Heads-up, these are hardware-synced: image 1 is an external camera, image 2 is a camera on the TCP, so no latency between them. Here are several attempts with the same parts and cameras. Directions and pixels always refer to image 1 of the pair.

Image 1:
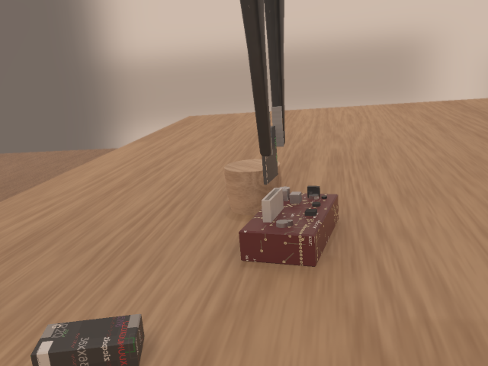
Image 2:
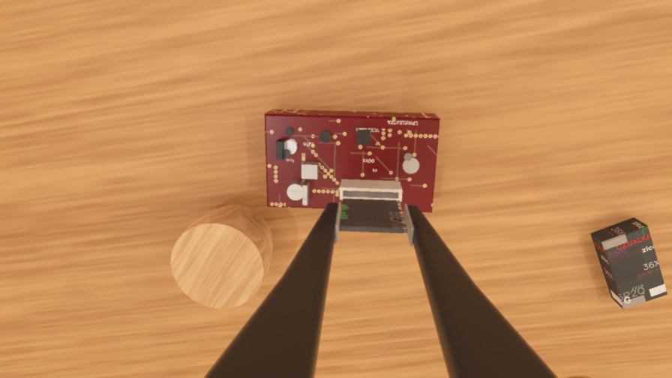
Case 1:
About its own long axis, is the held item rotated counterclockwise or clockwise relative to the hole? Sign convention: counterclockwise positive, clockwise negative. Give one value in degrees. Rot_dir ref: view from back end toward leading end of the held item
0

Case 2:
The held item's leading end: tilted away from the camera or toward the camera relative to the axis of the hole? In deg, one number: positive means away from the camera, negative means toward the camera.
0
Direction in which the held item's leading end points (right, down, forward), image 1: [0.08, 0.96, 0.25]

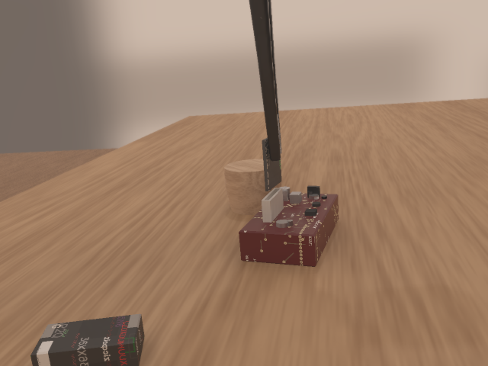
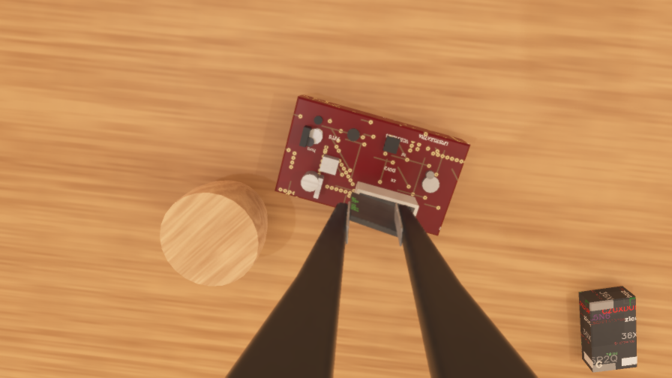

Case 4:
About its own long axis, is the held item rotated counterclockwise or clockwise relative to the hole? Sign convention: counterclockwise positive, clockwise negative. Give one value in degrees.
-4

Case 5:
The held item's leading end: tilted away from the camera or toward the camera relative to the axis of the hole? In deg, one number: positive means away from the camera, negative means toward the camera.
0
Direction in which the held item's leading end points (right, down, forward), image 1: [0.08, 0.96, 0.25]

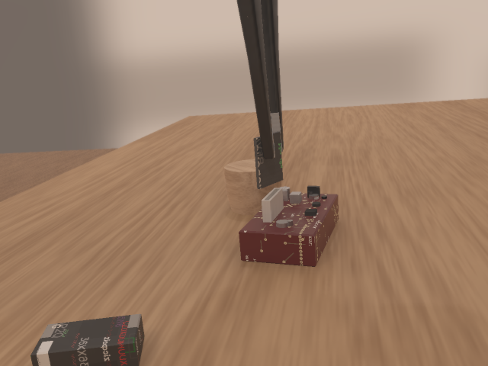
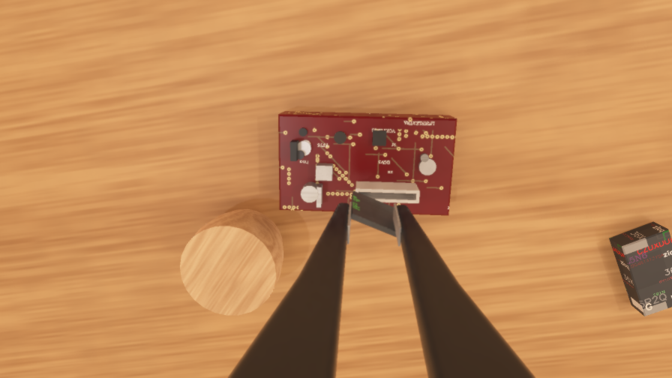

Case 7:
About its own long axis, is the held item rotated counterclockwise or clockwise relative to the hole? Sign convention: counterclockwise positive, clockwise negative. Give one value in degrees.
-21

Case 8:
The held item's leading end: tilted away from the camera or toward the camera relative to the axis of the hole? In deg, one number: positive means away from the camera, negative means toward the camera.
0
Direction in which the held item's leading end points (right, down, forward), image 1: [0.08, 0.96, 0.25]

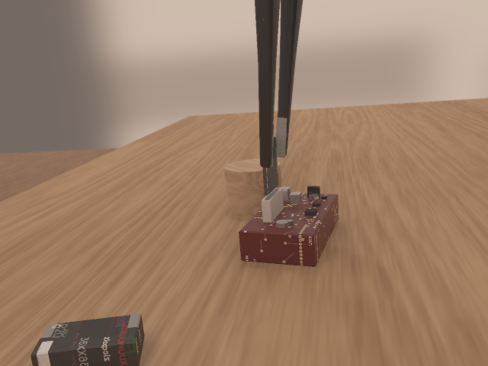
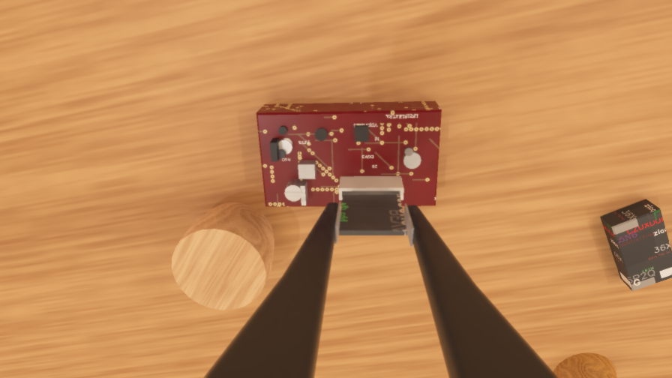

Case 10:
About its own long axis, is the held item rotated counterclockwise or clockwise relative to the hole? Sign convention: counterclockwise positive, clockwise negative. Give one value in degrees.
0

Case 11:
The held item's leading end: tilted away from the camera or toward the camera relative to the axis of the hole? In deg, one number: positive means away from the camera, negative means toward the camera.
0
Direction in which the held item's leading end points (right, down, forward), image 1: [0.08, 0.96, 0.25]

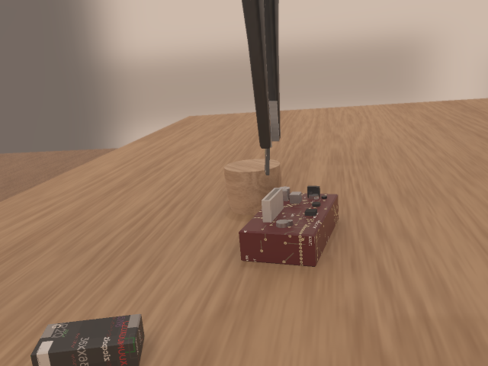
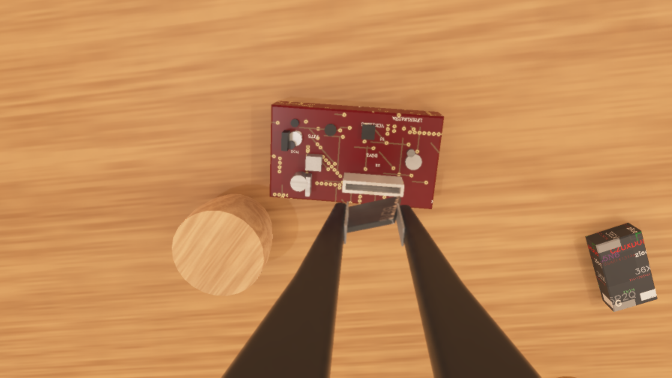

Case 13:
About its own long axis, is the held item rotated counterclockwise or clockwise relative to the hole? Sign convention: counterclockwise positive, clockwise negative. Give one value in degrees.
20

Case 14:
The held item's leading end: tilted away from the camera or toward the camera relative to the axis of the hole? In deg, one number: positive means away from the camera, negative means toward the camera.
-8
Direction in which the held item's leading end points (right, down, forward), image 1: [-0.02, 0.99, 0.13]

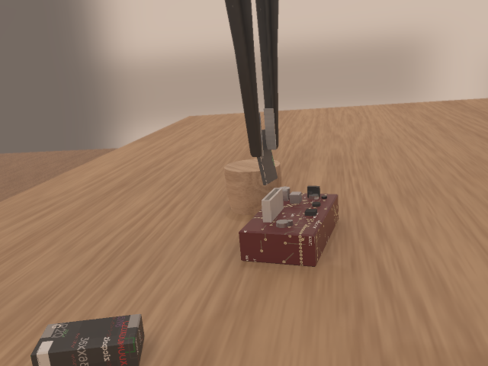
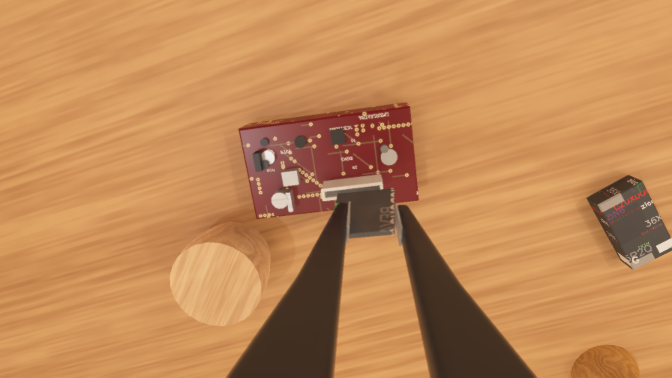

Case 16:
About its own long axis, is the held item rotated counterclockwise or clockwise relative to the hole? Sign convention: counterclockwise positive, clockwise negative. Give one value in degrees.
1

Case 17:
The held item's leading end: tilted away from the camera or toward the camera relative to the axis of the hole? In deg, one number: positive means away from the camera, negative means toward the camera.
-9
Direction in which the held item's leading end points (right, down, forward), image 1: [0.23, 0.97, 0.09]
